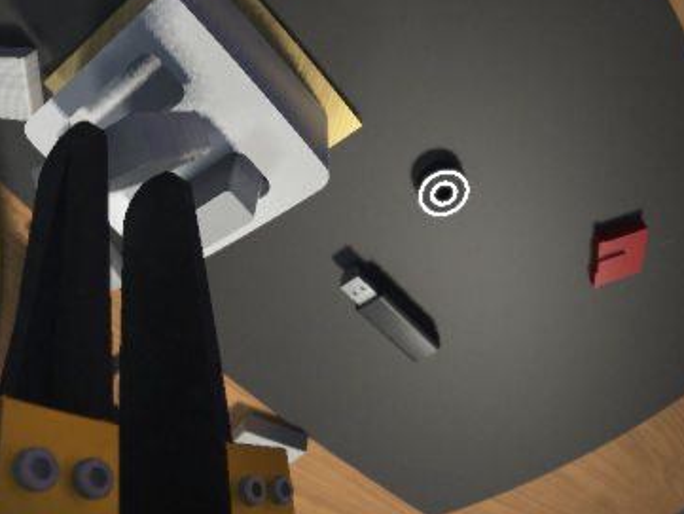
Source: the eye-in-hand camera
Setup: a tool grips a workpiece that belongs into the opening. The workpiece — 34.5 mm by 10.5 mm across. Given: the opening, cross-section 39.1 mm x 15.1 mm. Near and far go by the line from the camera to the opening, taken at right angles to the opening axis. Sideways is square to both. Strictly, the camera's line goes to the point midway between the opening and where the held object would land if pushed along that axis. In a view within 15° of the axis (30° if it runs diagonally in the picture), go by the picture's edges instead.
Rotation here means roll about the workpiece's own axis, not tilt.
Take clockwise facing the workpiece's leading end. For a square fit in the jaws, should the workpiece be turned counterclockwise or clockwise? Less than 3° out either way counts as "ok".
clockwise
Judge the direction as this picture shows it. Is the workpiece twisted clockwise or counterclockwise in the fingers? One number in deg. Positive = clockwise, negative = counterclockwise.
7
